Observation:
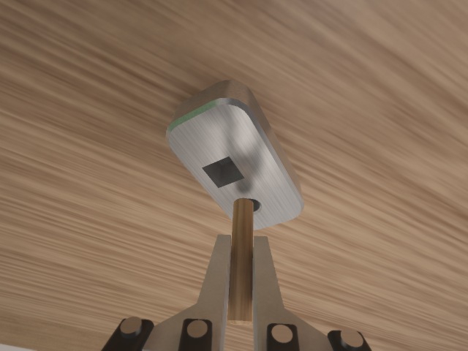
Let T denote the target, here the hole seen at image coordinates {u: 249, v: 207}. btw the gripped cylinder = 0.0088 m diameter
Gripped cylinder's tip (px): (243, 201)
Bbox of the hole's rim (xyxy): [239, 200, 259, 213]
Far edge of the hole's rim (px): (249, 213)
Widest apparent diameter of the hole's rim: 21 px
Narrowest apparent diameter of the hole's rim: 14 px
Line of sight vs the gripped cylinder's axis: 65°
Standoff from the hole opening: 4.7 mm
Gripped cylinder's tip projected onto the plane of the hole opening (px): (243, 193)

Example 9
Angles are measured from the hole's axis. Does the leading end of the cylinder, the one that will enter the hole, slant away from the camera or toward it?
toward

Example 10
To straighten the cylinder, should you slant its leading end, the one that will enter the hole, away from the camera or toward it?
away

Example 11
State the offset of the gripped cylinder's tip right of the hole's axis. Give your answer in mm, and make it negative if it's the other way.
-2.8

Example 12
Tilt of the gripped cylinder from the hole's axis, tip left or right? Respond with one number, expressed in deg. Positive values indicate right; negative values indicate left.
0

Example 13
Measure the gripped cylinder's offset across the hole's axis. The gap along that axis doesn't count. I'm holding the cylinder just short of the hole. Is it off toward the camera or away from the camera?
It's off toward the camera.

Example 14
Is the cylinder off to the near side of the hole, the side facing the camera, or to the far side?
near
